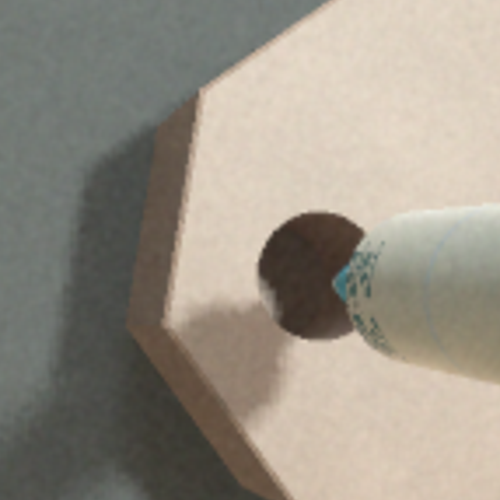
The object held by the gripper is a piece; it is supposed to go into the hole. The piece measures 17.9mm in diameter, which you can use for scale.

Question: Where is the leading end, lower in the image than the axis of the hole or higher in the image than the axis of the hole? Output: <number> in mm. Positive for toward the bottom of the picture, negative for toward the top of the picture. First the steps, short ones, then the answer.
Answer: Leading end at [337, 282], hole at [320, 276]
Gap along the axis ≈ 10.3 mm
Pushed straight in, it lands at [319, 285]
Its miss has a component of 8.6 px toward the bottom of the picture
Scale that way ≈ 6.83 px/mm
Offset = 8.6 / 6.83 = 1.3 mm
Answer: 1.3

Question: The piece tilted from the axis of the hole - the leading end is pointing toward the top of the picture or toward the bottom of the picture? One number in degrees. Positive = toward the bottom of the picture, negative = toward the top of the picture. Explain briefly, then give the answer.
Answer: Leading end at [337, 282]
50 mm back along its center line: [452, 290]
If it were straight, that would be at [455, 269]
The difference has a component of 21.5 px toward the bottom of the picture
At about 9.17 px/mm, that's 21.5 / 9.17 = 2.3 mm
Its back end leans asin(2.3 / 50) = 3° that way, so its leading end points toward the top of the picture
Answer: -3
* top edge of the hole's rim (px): [320, 211]
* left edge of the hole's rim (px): [256, 275]
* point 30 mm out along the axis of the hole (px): [377, 268]
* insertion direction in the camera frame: [-0.27, -0.04, 0.96]
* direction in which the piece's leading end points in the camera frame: [-0.27, -0.09, 0.96]
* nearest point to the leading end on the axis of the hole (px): [338, 274]
